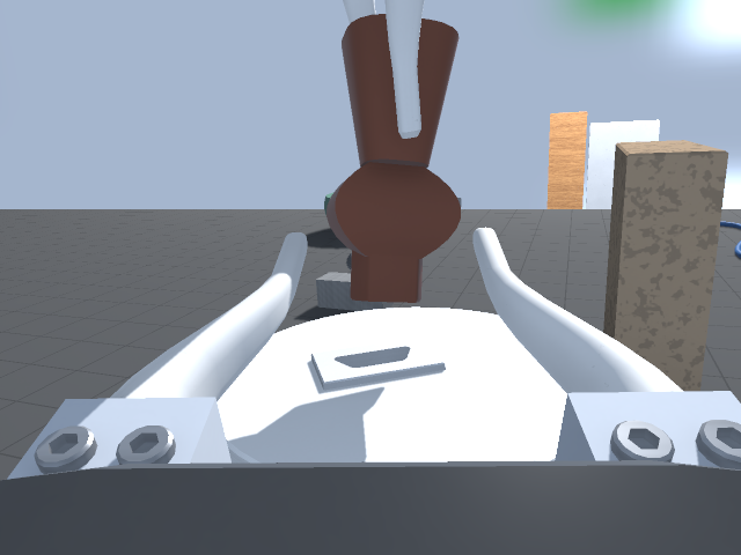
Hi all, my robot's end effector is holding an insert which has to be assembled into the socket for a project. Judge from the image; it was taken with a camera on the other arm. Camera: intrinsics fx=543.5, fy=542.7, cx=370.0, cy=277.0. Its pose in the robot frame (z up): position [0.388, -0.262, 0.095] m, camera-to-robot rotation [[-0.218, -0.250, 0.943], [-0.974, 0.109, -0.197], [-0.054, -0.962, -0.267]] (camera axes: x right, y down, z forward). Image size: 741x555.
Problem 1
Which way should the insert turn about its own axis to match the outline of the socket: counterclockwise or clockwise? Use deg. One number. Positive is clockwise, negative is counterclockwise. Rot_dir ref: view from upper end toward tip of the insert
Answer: -2
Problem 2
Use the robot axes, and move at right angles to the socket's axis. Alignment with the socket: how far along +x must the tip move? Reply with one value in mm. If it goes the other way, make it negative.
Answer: -0.1
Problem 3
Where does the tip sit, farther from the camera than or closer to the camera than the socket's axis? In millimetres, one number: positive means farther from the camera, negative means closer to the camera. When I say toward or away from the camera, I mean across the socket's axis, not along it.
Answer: 1.2
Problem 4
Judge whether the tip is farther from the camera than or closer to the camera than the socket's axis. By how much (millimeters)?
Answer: farther, 1.2 mm
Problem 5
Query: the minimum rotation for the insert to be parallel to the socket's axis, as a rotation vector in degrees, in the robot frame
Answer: [-8, -14, 0]
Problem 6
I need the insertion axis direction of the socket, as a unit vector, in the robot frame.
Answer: [0.00, 0.00, -1.00]
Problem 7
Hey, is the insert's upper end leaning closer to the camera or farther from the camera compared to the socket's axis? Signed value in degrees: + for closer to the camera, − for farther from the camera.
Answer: -16
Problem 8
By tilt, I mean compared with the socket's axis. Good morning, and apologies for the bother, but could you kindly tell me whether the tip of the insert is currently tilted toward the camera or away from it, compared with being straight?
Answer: Toward
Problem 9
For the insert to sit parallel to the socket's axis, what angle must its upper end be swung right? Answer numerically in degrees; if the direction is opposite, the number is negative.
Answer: -5
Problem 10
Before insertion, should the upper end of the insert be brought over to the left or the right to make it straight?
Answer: left
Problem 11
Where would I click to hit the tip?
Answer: [388, 301]
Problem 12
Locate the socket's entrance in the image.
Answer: [375, 357]
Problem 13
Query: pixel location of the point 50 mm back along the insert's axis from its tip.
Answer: [395, 133]
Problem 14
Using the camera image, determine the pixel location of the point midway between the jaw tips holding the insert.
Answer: [391, 125]
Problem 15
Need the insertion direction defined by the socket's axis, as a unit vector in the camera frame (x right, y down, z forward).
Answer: [0.05, 0.96, 0.27]
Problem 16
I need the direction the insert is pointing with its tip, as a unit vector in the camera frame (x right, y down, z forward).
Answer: [-0.04, 1.00, 0.00]
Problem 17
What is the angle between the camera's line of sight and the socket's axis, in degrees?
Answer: 66 degrees
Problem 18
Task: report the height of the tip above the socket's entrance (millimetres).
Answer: 17.3 mm
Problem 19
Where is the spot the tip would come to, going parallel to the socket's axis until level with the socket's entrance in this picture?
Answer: [391, 355]
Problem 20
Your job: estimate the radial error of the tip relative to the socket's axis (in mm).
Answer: 5.0 mm
